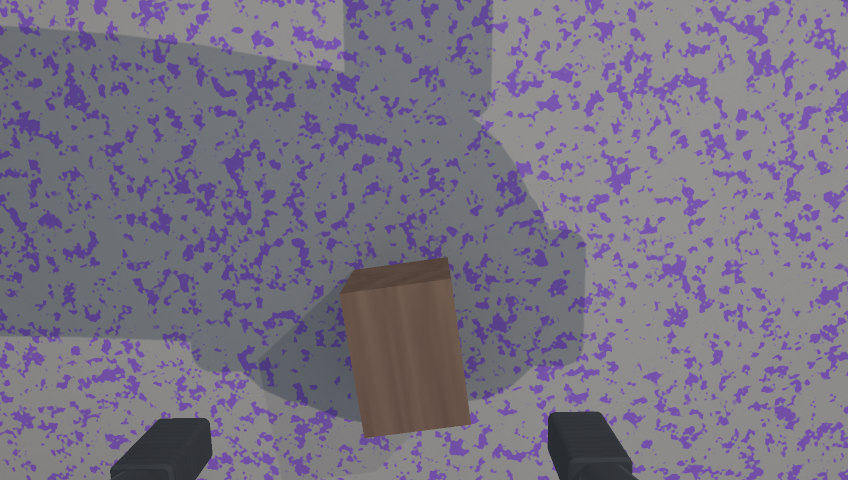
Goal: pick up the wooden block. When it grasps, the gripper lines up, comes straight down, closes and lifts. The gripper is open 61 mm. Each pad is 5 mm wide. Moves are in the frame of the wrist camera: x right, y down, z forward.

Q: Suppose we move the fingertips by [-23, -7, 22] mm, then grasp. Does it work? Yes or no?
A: No

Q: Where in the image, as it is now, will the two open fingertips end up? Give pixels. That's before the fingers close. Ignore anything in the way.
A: [145, 372] and [420, 367]

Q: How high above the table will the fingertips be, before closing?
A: 20 mm

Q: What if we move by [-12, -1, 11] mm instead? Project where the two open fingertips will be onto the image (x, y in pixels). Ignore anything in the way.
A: [174, 412] and [476, 407]

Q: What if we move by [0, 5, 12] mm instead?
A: [233, 441] and [533, 436]
